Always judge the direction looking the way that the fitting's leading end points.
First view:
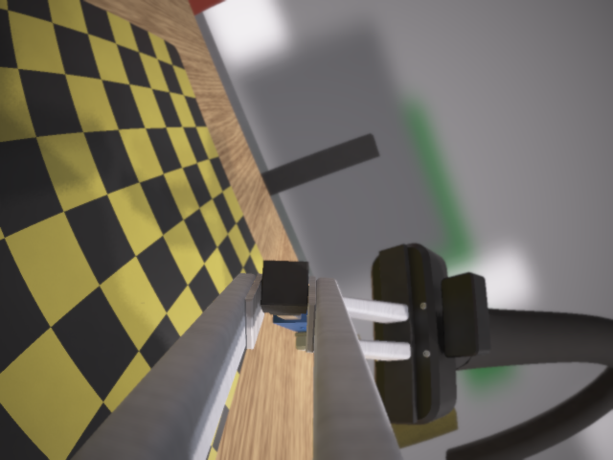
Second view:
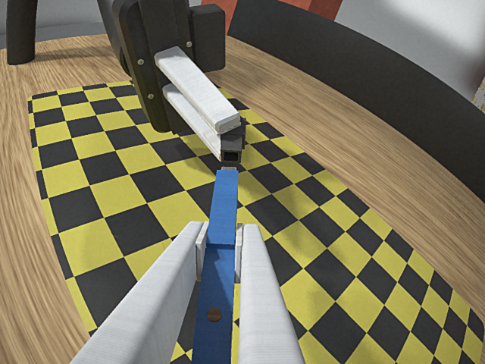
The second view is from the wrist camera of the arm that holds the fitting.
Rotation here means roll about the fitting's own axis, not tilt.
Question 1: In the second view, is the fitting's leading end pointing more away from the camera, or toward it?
Away
